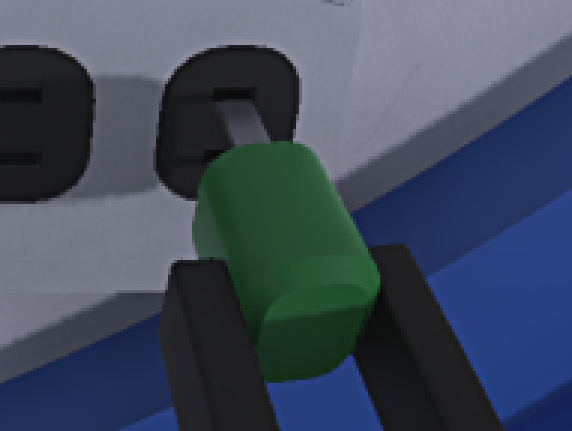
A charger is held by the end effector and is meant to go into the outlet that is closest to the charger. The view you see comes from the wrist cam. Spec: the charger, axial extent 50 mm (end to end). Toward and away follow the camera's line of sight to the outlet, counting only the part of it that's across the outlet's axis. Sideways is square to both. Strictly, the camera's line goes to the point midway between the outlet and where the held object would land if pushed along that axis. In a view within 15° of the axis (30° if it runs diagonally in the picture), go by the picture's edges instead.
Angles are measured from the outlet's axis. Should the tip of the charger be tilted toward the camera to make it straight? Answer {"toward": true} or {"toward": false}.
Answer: {"toward": false}
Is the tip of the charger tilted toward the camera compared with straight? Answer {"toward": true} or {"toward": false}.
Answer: {"toward": true}
